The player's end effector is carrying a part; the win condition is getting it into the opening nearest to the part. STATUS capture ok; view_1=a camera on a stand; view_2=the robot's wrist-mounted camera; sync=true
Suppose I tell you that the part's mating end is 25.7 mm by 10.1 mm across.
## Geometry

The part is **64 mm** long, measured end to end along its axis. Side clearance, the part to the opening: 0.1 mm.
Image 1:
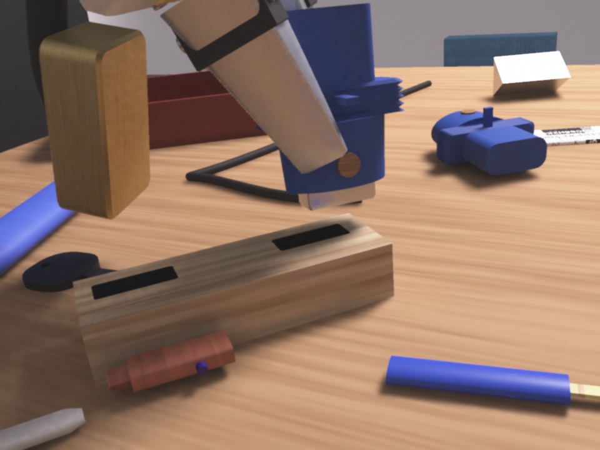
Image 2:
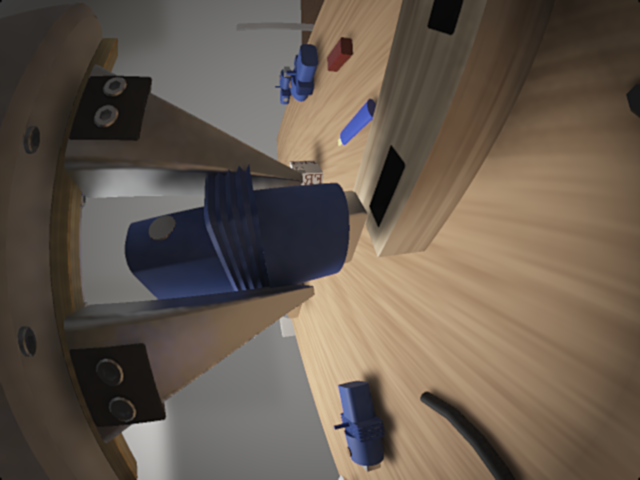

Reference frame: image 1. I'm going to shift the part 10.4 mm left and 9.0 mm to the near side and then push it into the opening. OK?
Not yet. Swing the part's rear end 6 deg to the near side, pivoting on its tip. Then make that move, and slide it straight in.

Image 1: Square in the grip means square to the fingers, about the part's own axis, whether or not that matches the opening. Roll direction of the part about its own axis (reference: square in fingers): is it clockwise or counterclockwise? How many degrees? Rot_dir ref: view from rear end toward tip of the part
32 deg counterclockwise

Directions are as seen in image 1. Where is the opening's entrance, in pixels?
(310, 236)

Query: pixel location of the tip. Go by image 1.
(337, 201)

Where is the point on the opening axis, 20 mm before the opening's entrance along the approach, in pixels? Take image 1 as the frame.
(305, 182)

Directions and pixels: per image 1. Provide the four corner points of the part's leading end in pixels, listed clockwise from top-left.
(300, 204), (362, 192), (375, 197), (311, 210)

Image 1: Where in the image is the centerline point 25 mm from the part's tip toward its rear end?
(331, 130)

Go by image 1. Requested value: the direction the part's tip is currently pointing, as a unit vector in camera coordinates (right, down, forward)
[0.10, 0.95, 0.29]

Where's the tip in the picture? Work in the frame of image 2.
(353, 229)

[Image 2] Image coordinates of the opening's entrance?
(384, 188)

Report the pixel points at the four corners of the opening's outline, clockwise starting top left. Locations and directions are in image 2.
(390, 143), (406, 164), (378, 228), (368, 206)

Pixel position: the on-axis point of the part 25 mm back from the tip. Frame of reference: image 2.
(275, 243)

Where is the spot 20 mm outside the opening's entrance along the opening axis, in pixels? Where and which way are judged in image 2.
(320, 190)

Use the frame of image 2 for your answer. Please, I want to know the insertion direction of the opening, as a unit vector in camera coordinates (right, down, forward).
[0.97, -0.09, 0.21]

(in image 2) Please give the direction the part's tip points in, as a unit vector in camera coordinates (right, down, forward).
[0.95, -0.19, 0.25]

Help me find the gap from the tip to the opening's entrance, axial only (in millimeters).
8.7

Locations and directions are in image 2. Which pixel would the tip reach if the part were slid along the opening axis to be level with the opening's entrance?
(377, 227)

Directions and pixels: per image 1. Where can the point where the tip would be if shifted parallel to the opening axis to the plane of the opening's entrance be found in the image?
(339, 223)

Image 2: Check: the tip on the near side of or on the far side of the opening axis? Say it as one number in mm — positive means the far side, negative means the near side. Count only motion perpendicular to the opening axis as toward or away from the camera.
6.6

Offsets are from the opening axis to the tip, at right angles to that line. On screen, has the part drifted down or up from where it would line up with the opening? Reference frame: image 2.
Down
